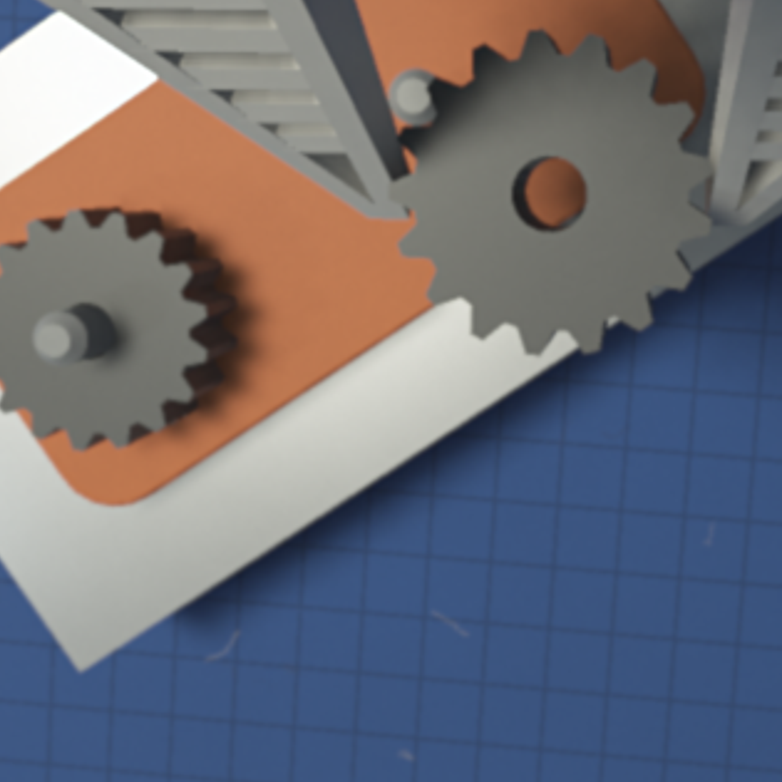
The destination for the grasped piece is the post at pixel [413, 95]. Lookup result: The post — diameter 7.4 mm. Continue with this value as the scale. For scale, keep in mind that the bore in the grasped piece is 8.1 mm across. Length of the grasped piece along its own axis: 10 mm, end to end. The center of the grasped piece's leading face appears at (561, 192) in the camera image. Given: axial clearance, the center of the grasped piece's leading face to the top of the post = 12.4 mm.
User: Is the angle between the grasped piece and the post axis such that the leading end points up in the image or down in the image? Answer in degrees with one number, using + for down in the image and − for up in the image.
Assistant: 0
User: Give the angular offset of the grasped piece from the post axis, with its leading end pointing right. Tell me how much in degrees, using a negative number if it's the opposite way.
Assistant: 2
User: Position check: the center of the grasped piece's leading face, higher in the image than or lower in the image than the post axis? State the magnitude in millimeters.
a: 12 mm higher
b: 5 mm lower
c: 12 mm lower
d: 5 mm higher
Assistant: c
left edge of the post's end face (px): (396, 95)
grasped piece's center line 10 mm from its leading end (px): (549, 194)
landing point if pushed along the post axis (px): (569, 189)
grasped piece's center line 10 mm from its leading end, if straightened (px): (552, 194)
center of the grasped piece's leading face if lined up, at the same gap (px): (387, 87)
